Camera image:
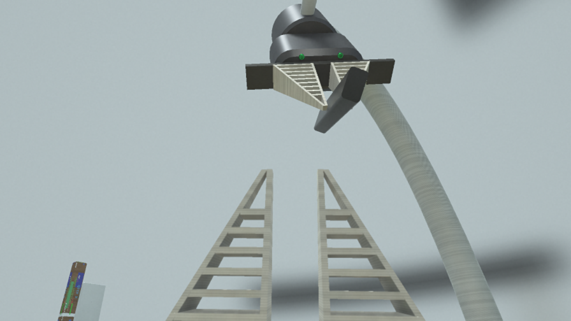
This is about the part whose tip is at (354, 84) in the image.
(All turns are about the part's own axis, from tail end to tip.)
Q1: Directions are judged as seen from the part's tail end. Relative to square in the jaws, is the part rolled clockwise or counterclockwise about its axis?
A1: counterclockwise

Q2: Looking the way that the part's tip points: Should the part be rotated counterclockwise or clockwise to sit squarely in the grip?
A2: clockwise

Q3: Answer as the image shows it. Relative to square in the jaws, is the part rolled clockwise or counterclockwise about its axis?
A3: clockwise

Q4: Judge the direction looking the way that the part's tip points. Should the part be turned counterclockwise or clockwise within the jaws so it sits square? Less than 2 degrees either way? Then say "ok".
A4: clockwise
